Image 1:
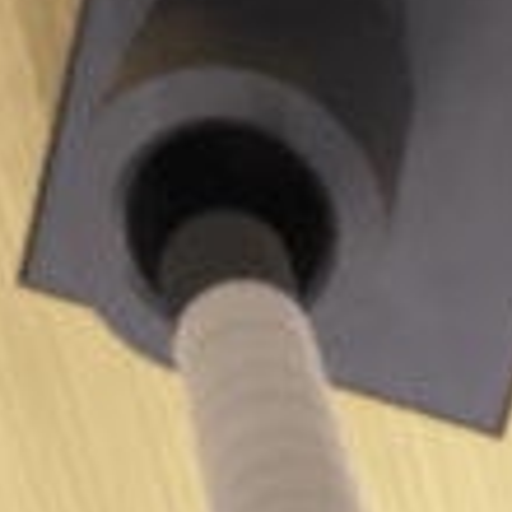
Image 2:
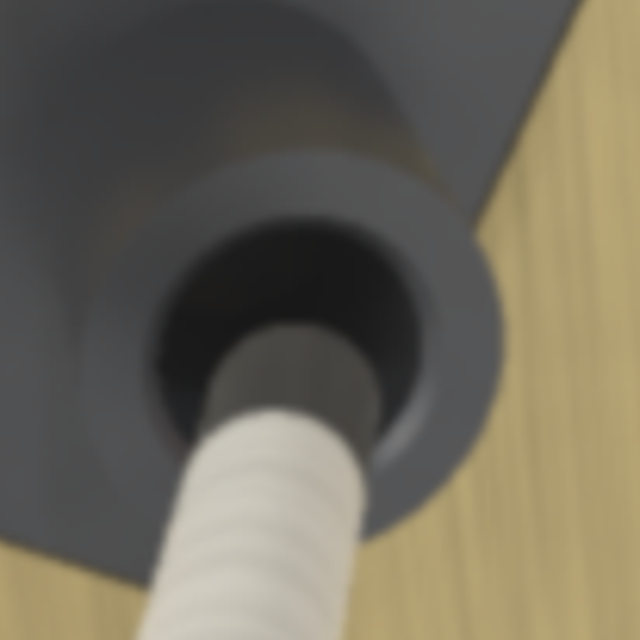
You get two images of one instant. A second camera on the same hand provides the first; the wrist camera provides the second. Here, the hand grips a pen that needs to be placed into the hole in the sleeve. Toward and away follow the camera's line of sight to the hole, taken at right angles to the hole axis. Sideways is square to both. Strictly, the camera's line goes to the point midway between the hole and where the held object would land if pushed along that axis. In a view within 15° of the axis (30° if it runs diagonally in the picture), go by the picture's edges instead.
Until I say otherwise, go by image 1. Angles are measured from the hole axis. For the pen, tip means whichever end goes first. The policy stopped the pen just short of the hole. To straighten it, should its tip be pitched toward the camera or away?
Its tip should be pitched toward the camera.

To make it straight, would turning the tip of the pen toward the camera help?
Yes

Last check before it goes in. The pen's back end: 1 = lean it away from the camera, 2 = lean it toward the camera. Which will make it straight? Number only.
1

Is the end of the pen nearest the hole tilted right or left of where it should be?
left

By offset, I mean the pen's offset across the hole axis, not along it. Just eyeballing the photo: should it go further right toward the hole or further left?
It should go further left.

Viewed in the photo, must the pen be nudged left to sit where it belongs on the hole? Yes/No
Yes
